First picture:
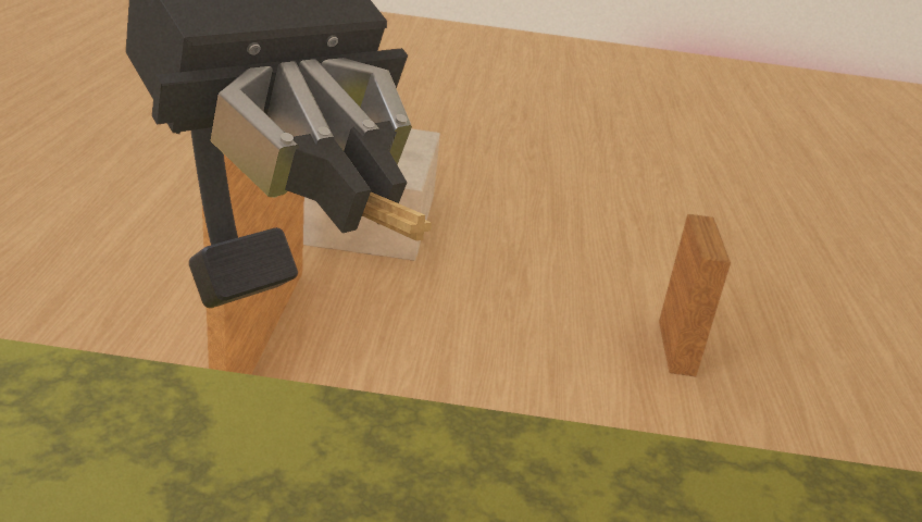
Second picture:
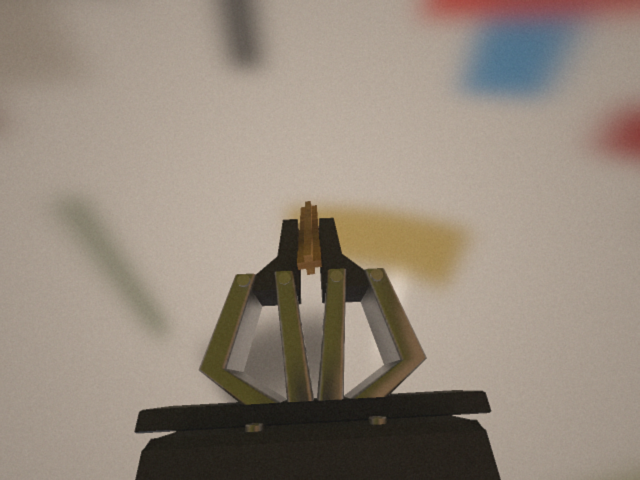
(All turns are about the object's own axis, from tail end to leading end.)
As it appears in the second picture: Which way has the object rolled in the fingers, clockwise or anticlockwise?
anticlockwise
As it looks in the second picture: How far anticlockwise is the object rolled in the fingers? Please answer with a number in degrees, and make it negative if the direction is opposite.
7
